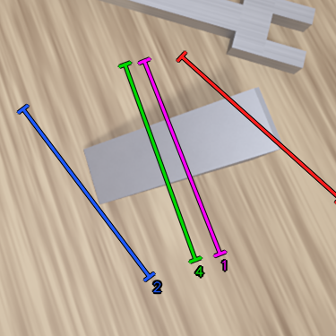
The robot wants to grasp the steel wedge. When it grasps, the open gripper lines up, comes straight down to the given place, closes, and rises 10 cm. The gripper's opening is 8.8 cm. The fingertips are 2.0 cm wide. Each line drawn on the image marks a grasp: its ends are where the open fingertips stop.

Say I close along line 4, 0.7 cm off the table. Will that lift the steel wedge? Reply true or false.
true
